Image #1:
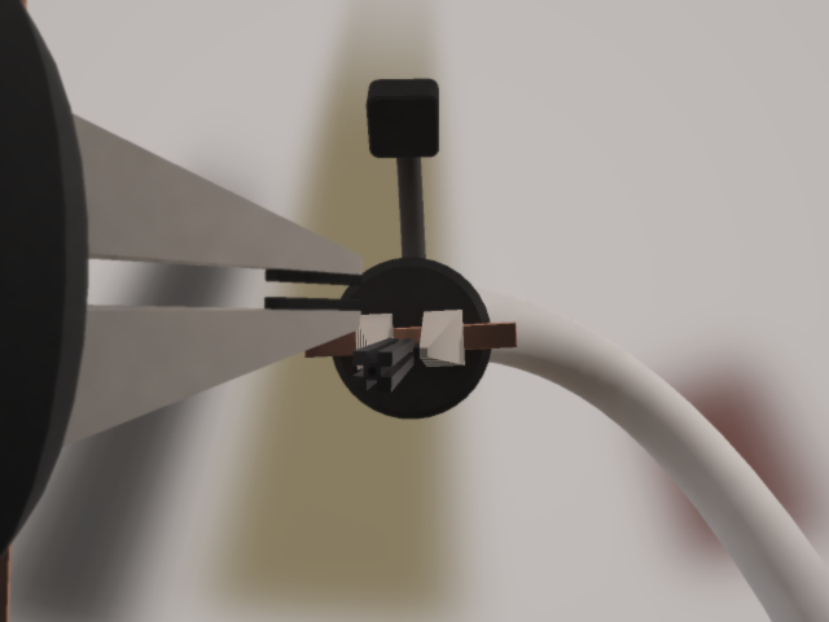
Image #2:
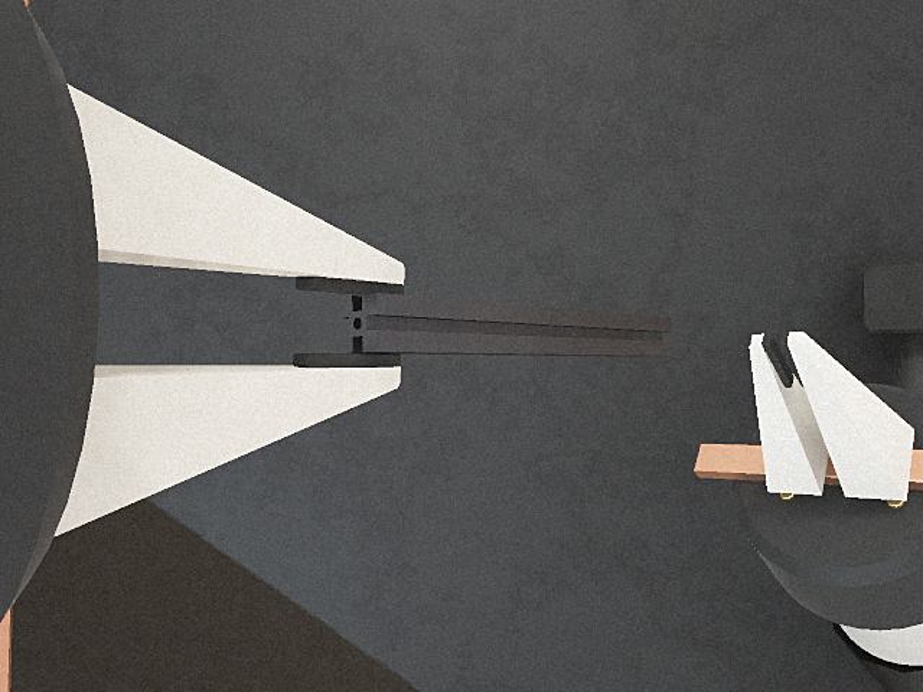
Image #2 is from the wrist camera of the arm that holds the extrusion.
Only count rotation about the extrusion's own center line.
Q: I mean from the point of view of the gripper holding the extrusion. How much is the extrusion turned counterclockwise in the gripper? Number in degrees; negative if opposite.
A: 4.6
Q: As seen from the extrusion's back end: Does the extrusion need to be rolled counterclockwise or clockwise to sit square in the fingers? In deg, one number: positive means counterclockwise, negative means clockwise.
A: -4.6
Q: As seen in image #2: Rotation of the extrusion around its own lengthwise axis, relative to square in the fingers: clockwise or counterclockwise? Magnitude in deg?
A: counterclockwise, 4.6 degrees
